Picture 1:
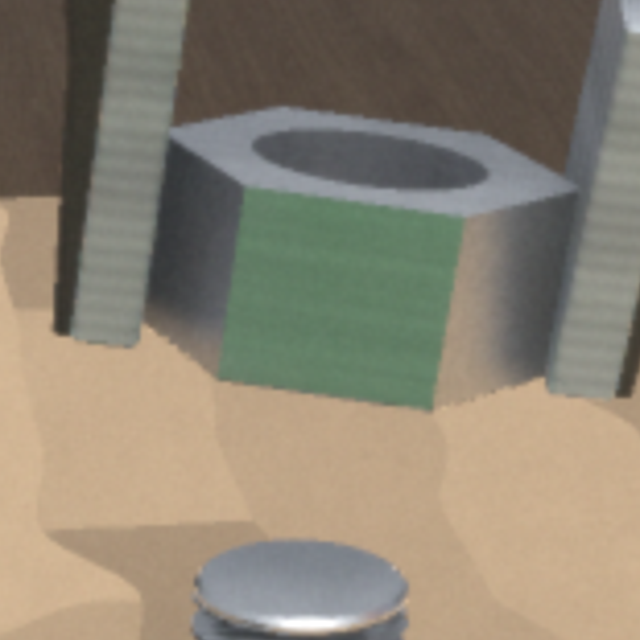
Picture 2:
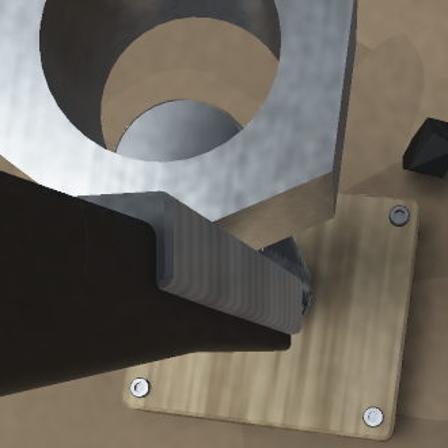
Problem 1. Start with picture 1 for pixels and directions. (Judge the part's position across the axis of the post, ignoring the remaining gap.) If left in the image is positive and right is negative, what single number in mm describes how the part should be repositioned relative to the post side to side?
+2.6 mm

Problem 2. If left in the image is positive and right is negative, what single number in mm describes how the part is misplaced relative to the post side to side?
-2.6 mm

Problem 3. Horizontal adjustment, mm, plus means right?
-2.6 mm

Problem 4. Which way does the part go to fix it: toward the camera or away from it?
Toward the camera, 9.0 mm.

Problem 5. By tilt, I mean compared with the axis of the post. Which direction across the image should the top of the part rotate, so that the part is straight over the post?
Left

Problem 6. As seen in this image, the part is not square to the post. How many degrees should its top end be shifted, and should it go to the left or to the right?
6 degrees, to the left

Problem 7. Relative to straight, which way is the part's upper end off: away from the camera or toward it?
Its upper end is off away from the camera.

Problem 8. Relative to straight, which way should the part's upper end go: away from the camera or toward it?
Its upper end should go toward the camera.

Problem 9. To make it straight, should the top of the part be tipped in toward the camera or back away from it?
It should be tipped 5 degrees in toward the camera.
